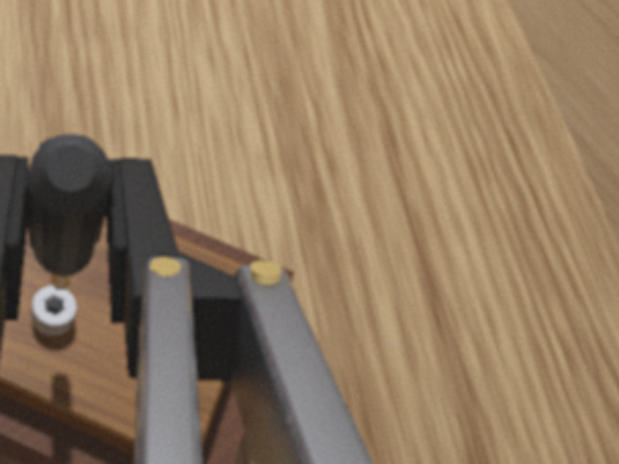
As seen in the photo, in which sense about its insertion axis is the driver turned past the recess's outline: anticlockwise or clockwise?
anticlockwise
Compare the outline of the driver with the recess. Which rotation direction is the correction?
Clockwise
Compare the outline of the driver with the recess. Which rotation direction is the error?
Counterclockwise
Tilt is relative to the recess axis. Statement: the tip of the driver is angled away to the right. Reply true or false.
true
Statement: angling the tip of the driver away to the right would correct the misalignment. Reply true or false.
false
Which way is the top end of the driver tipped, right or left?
It's tipped left.
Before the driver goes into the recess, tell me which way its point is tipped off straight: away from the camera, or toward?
Away
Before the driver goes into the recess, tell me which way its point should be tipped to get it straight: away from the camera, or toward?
Toward
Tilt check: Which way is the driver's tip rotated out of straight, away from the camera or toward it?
The tip is rotated 19° away from the camera.
